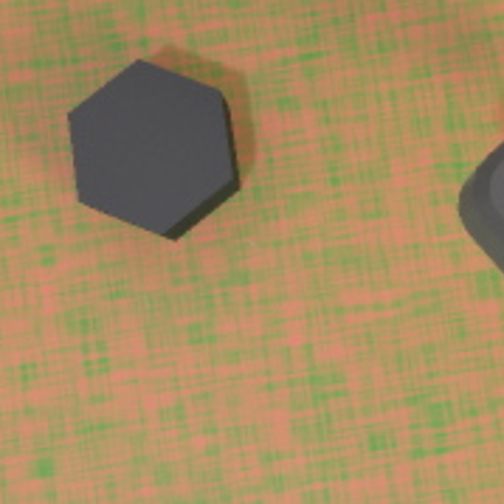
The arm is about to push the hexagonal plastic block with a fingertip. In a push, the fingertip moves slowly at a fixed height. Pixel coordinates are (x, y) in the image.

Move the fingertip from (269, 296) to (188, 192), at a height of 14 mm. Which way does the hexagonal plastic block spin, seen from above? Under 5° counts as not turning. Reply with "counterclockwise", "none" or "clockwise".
none
